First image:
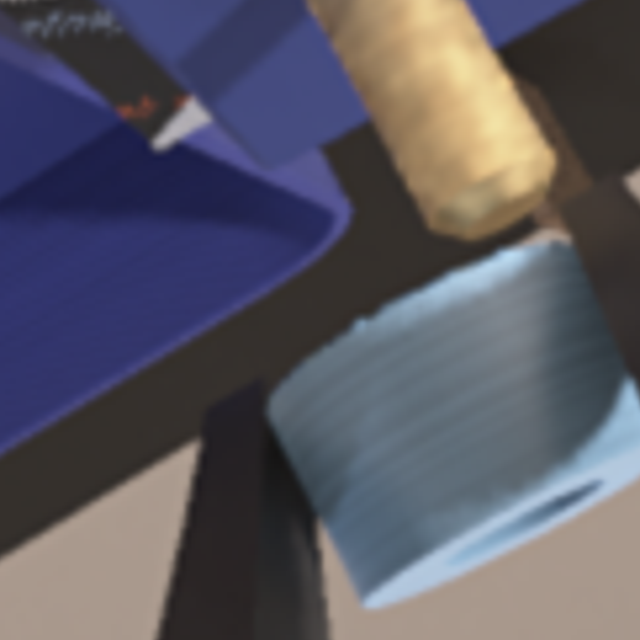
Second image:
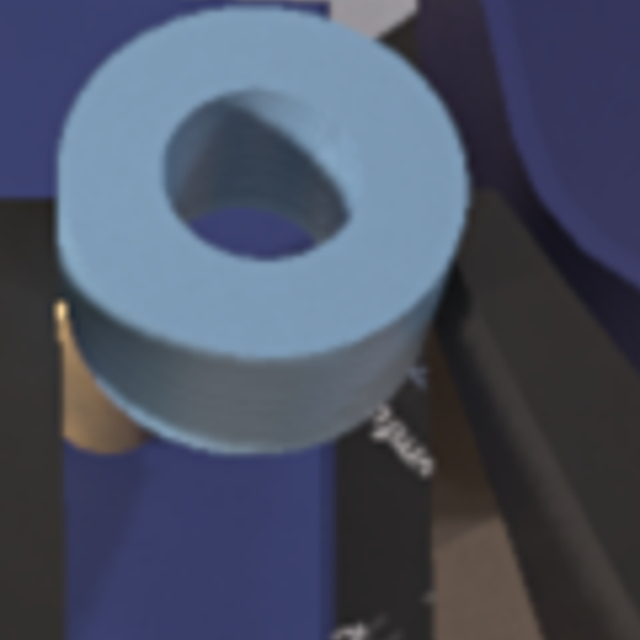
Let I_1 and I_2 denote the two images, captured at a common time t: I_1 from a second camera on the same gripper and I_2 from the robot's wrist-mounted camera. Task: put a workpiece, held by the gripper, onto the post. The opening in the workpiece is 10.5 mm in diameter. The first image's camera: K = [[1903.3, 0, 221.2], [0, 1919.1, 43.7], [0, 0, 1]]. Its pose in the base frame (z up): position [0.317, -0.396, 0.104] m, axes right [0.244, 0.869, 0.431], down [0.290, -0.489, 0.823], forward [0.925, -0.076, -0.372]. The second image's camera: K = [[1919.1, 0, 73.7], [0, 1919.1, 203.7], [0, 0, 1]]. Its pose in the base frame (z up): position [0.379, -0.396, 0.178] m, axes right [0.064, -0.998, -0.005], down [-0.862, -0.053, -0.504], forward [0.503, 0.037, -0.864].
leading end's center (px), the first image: [422, 330]
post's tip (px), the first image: [504, 214]
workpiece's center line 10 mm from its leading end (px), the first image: [503, 481]
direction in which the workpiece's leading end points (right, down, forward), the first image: [-0.43, -0.82, 0.37]
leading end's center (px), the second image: [244, 286]
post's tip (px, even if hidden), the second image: [113, 258]
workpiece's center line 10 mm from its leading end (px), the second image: [257, 198]
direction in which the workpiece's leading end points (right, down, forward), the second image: [0.00, 0.50, 0.86]
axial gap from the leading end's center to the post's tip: 4.7 mm
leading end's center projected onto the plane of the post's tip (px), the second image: [238, 322]
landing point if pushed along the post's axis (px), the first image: [387, 262]
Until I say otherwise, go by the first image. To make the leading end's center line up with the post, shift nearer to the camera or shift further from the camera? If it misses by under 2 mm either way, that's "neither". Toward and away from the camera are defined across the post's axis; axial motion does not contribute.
further
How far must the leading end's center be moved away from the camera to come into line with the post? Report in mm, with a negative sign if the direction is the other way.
3.7
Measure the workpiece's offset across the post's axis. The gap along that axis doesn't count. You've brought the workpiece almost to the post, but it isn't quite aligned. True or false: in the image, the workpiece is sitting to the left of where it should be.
True
